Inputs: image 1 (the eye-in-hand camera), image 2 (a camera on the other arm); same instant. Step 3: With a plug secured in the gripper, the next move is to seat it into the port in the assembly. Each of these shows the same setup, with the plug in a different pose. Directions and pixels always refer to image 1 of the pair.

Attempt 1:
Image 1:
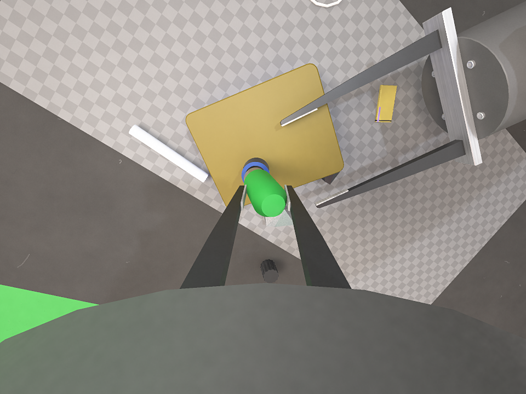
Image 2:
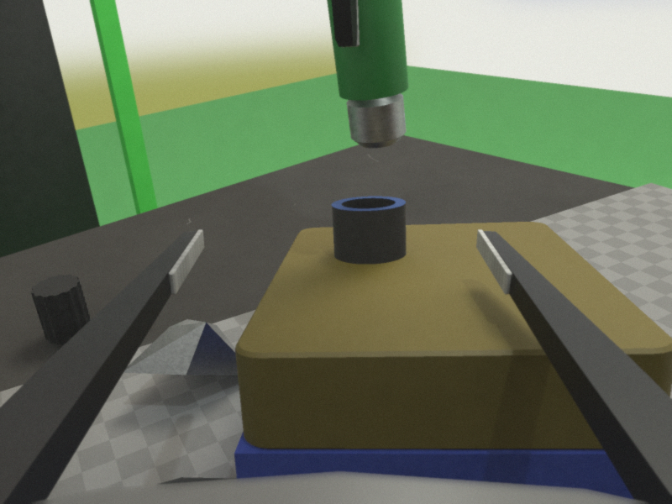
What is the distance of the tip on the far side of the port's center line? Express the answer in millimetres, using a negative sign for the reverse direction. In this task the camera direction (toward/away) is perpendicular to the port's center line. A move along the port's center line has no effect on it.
-3.7

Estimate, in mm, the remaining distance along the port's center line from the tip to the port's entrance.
17.3 mm

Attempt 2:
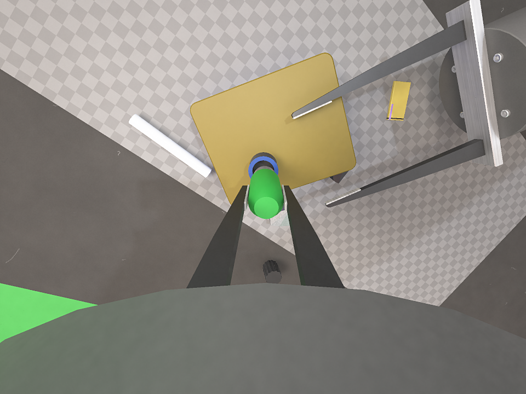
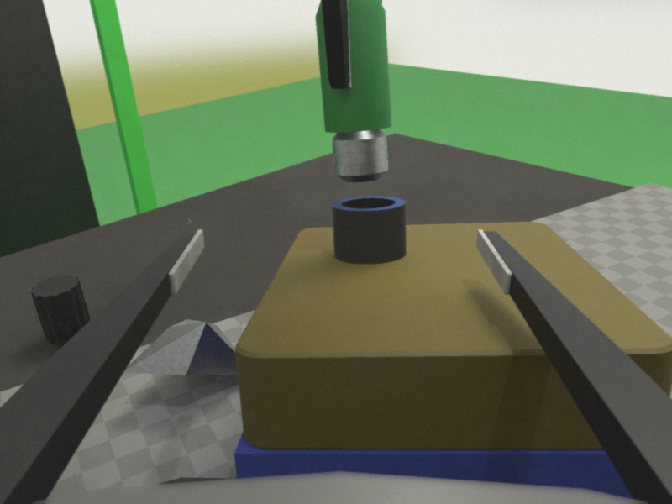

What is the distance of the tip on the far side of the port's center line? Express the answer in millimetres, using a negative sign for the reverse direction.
+1.4

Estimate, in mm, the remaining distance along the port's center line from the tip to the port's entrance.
7.1 mm

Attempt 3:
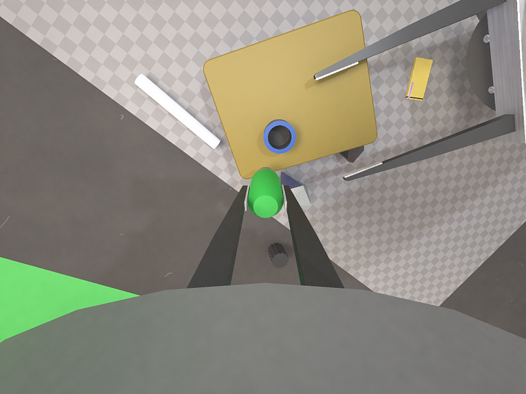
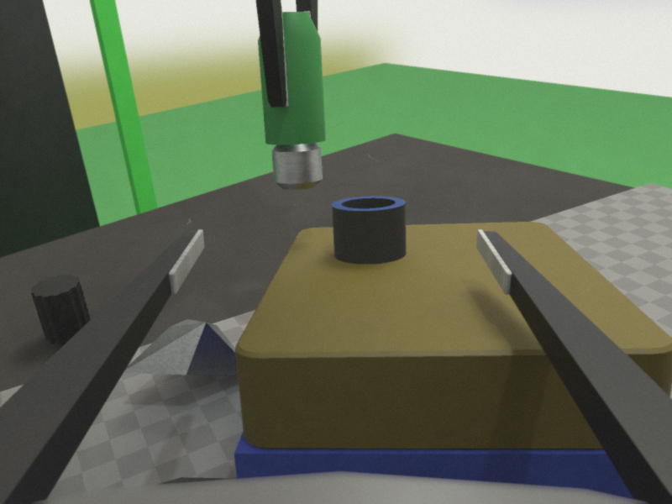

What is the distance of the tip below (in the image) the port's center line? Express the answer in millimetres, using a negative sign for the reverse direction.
+25.9

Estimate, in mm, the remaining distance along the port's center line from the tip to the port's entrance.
2.7 mm

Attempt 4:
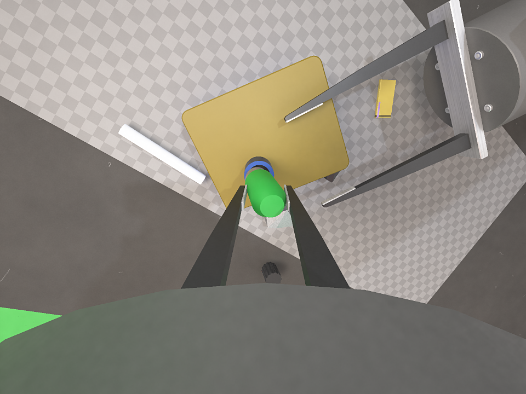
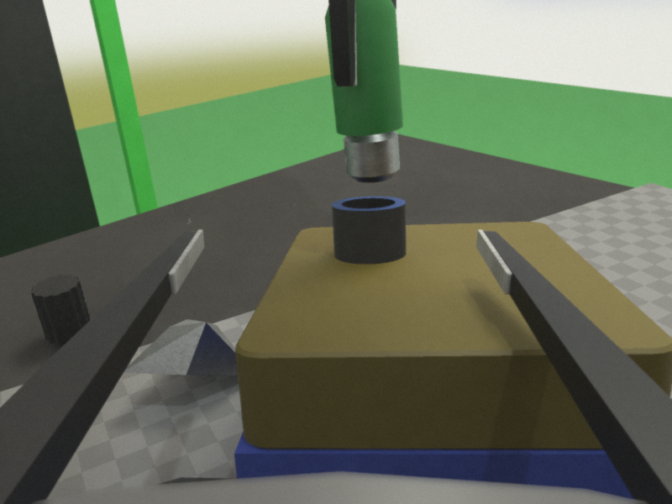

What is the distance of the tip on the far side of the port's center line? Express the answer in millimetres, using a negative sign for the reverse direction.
-1.1

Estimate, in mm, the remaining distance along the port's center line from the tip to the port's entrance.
7.1 mm

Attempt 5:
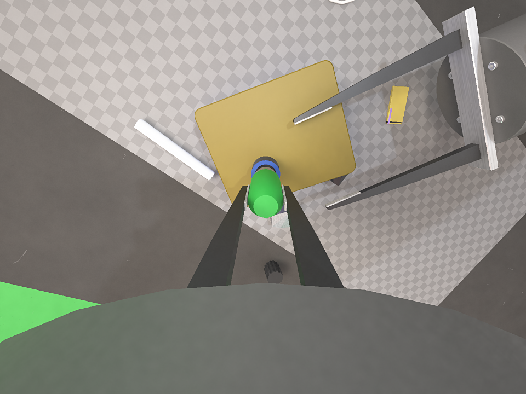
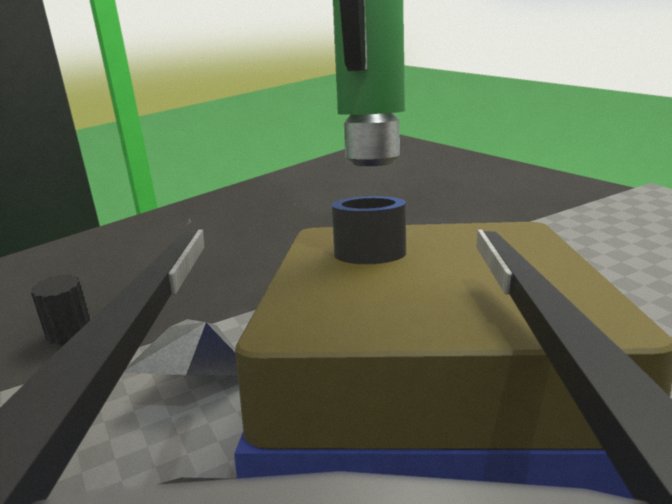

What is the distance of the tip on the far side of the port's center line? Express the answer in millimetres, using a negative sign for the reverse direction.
-1.6

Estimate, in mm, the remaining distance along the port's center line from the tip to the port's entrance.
11.3 mm
